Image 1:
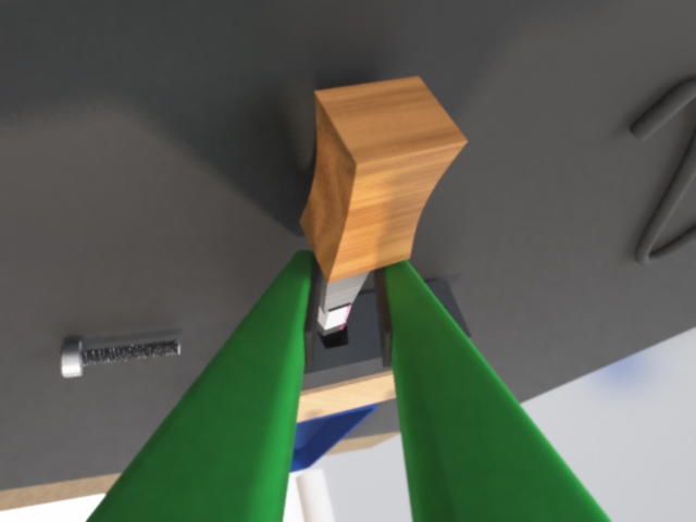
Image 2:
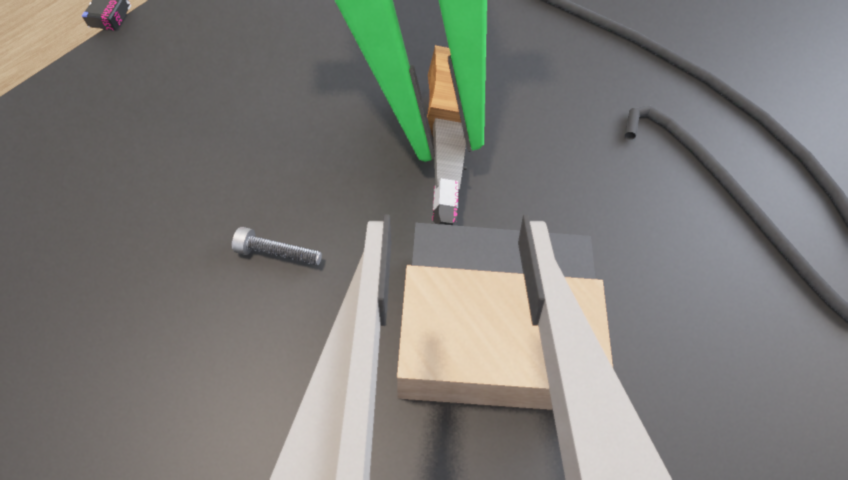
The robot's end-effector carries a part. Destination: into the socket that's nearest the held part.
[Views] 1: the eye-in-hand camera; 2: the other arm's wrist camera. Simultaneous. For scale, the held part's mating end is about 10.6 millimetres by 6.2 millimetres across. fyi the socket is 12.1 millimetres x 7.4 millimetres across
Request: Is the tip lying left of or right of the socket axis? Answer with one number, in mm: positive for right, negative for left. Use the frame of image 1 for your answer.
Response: -3.1

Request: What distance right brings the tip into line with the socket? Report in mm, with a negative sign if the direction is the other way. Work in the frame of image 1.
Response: 3.1

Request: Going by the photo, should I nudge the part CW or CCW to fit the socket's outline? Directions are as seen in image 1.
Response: Nudge it 8.0° CW.

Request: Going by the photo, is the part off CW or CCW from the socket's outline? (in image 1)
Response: It's off 8.0° CCW.
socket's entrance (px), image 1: x=334, y=337
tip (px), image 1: x=328, y=328
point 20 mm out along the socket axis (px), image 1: x=342, y=313
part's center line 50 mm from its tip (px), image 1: x=351, y=250
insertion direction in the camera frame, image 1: [-0.16, 0.54, 0.83]
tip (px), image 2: x=445, y=224
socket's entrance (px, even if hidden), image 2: x=452, y=239
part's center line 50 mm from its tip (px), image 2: x=450, y=133
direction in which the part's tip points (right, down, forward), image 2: [-0.06, 0.87, -0.49]
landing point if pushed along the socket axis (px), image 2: x=445, y=240
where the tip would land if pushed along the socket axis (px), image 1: x=326, y=336
